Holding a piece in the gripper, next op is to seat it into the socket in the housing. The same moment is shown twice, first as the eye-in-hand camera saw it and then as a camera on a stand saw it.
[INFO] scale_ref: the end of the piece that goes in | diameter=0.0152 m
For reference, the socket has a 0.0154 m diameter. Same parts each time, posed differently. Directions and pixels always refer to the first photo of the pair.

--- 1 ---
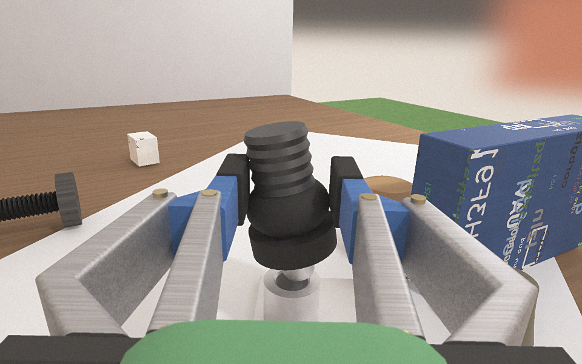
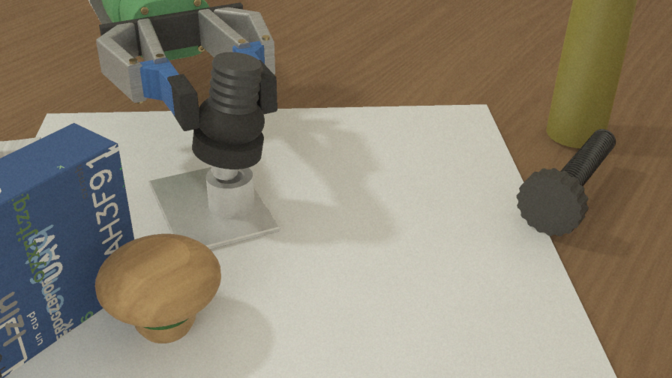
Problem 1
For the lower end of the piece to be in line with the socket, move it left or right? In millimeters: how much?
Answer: Left, 3.5 mm
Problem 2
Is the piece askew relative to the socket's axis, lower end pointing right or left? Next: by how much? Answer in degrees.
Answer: Right, 10 deg
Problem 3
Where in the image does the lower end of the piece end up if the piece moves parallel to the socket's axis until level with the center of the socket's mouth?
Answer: (299, 277)
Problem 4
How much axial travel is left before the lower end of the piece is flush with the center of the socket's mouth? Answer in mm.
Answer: 2.7 mm

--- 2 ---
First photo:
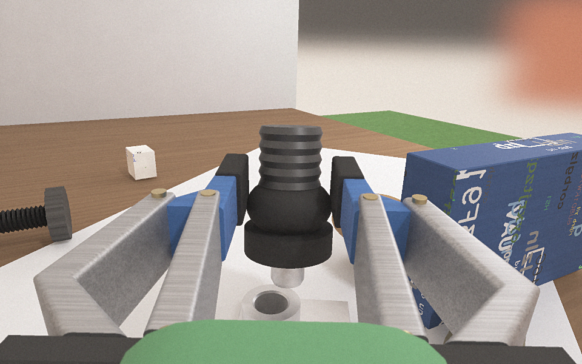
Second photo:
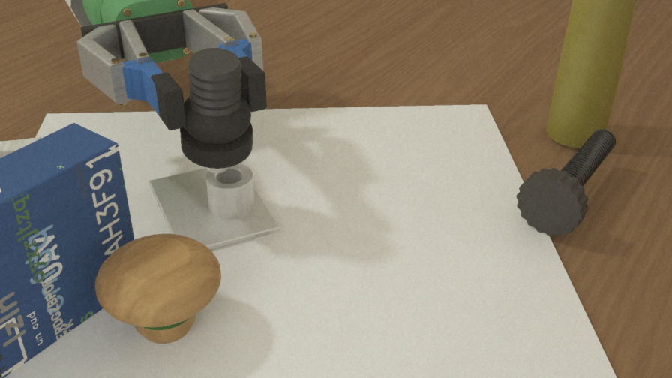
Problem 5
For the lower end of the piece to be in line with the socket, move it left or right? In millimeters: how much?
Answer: Left, 7.2 mm
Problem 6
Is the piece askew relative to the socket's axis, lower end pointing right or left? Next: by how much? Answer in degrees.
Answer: 0 deg
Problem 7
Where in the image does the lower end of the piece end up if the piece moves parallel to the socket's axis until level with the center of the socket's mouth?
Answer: (286, 299)
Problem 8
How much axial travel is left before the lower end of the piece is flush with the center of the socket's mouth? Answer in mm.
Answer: 9.7 mm

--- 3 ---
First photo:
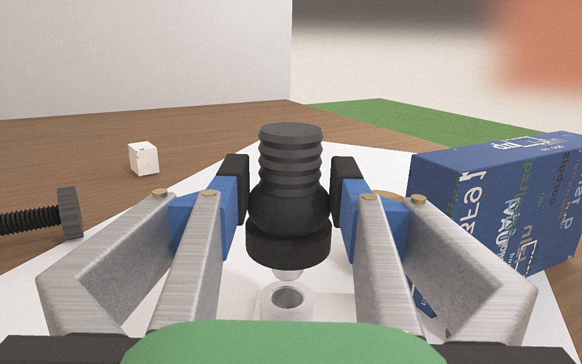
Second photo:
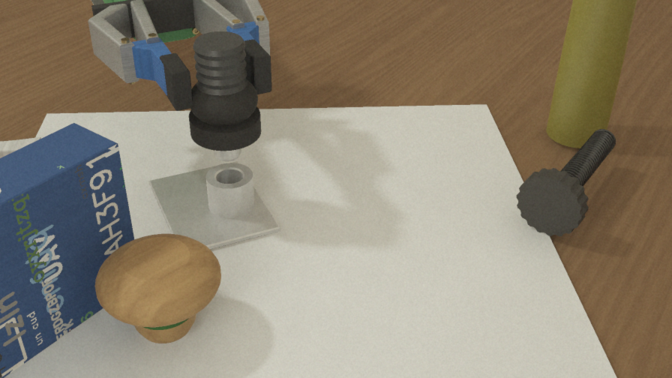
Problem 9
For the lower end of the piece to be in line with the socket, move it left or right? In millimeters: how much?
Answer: 0.0 mm
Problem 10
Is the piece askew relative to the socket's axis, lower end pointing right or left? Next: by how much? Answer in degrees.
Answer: 0 deg
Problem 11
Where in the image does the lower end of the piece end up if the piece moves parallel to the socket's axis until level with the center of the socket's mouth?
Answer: (287, 296)
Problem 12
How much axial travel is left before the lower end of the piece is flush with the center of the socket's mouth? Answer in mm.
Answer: 13.7 mm

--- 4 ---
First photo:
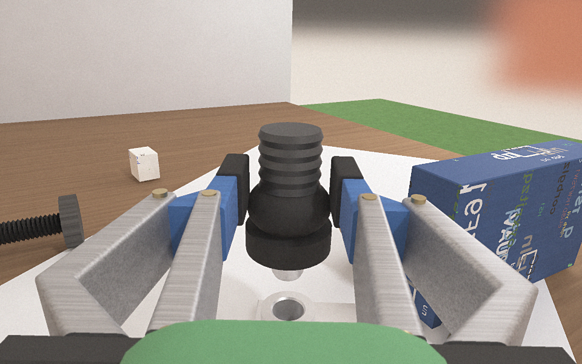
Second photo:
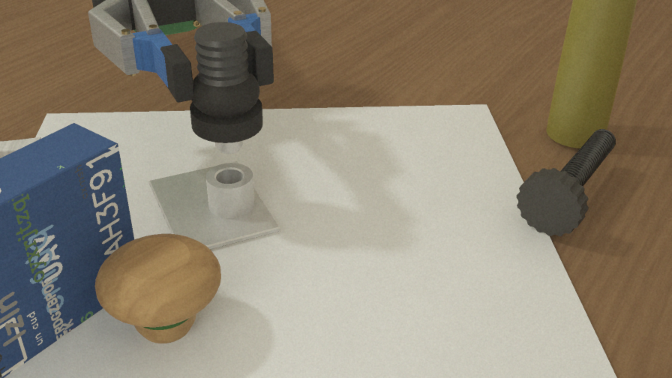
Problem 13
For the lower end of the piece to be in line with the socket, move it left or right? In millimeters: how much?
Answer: Right, 0.6 mm
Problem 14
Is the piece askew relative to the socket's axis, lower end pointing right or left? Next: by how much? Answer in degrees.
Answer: 0 deg
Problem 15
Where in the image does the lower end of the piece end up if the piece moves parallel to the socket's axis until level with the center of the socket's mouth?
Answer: (286, 306)
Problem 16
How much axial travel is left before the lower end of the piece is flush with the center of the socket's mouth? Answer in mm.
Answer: 19.4 mm

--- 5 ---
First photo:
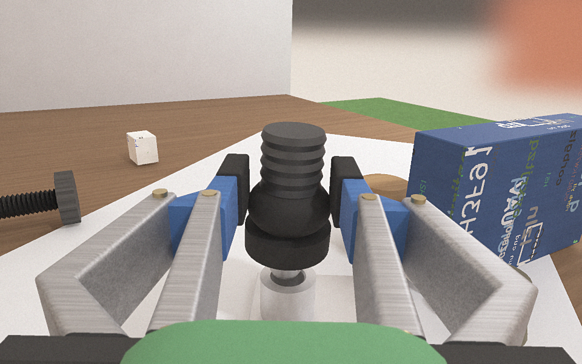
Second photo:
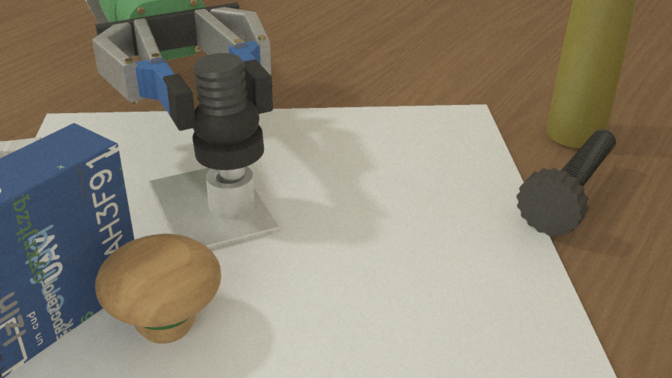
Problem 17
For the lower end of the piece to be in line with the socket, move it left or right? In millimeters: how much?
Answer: Right, 1.5 mm
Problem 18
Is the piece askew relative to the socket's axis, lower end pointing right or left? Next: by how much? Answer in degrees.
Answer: Left, 2 deg
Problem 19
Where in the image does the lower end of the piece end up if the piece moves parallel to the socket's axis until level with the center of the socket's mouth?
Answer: (285, 273)
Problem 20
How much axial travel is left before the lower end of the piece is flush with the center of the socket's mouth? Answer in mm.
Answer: 1.4 mm

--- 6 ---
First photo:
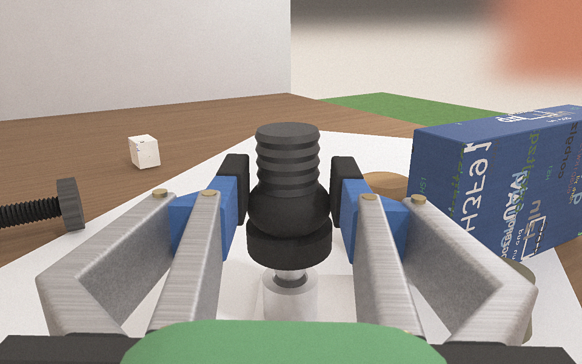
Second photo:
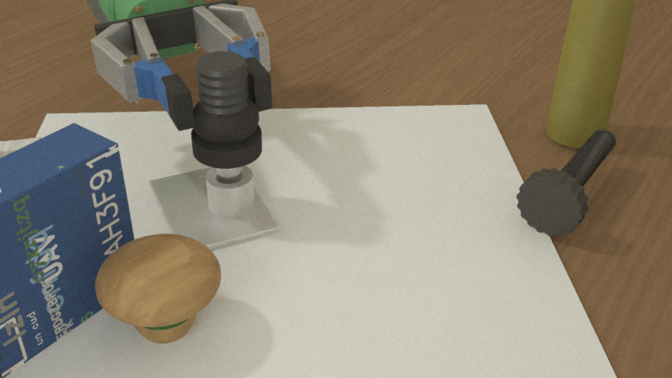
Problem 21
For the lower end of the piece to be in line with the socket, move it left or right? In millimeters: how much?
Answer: 0.0 mm
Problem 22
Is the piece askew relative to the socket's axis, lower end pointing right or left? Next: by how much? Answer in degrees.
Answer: 0 deg
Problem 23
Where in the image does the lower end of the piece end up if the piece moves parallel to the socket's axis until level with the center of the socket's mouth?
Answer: (290, 276)
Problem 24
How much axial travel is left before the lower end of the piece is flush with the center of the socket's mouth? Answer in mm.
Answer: 2.3 mm
